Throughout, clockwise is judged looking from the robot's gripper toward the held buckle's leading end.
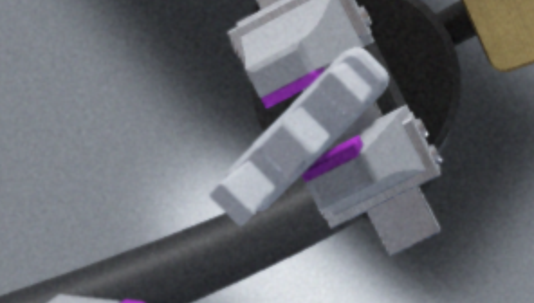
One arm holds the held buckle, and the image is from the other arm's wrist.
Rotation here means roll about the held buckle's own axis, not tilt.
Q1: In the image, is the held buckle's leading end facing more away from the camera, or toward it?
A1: Toward
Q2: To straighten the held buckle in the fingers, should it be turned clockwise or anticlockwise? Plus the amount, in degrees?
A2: 18° anticlockwise
